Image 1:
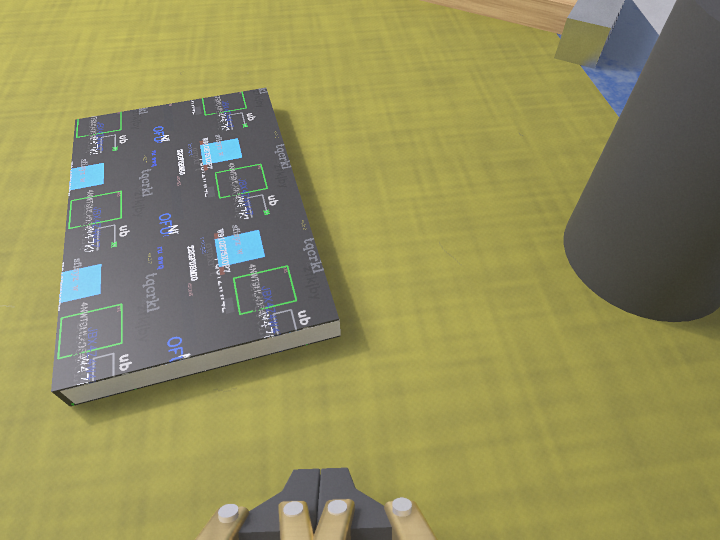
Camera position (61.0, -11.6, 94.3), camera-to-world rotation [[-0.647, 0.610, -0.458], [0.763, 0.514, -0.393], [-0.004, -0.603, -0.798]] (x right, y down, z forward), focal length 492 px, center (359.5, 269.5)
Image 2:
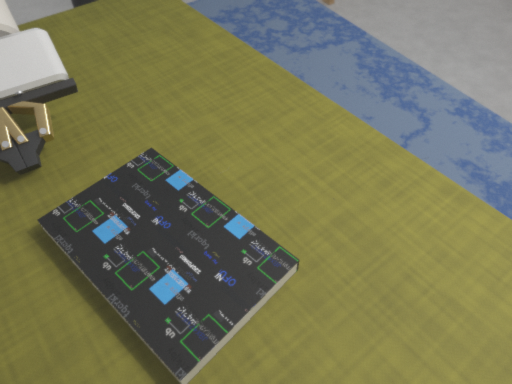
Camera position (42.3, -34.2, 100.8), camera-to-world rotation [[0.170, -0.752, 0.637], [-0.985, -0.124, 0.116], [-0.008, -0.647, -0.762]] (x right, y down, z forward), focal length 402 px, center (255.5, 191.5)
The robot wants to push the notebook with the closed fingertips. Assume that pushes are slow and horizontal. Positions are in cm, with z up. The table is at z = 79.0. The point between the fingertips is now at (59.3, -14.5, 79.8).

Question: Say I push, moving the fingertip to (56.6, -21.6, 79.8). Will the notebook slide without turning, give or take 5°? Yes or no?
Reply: Yes

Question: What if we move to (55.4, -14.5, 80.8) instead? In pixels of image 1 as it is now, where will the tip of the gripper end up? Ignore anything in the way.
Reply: (408, 380)

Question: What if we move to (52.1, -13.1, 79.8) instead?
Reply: (499, 346)
